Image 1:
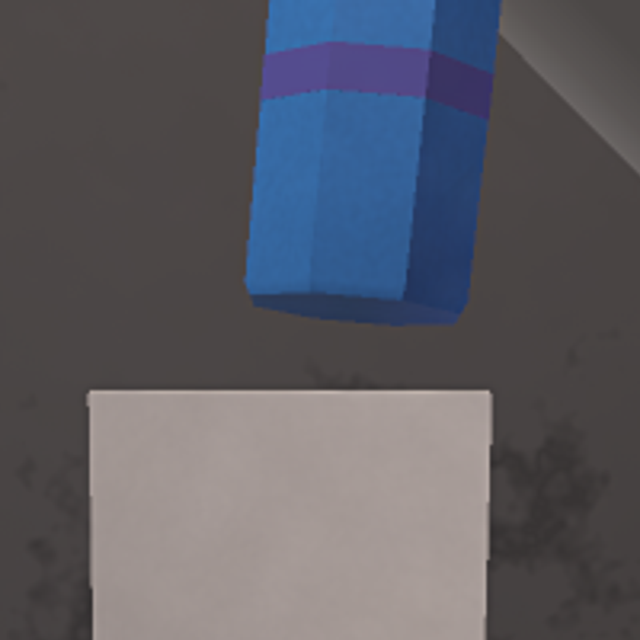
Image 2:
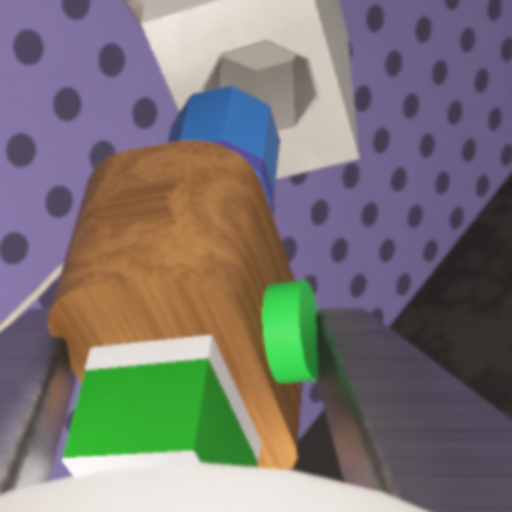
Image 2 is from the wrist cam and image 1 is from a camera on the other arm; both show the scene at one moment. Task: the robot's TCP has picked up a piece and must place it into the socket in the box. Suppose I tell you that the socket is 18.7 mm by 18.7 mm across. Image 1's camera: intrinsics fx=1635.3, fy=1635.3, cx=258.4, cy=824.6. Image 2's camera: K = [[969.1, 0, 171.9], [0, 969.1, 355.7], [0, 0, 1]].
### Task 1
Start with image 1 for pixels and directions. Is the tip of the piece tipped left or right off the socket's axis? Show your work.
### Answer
Tip at (354, 310)
20 mm back along its center line: (380, 49)
If it were straight, that would be at (357, 47)
The difference has a component of 22.8 px right
At about 12.61 px/mm, that's 22.8 / 12.61 = 1.8 mm
Its rear end leans asin(1.8 / 20) = 5° that way, so its tip points left
So: left
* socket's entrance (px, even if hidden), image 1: (279, 408)
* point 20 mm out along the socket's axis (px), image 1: (280, 151)
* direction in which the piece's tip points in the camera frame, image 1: [-0.09, 0.98, 0.19]
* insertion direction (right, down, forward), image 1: [0.00, 0.98, 0.19]
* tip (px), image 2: (226, 128)
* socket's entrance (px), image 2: (260, 93)
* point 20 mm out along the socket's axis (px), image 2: (259, 164)
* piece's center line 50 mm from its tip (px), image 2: (187, 350)
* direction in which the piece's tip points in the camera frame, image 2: [0.15, -0.78, 0.61]
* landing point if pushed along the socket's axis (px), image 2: (227, 102)
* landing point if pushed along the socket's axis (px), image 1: (353, 408)
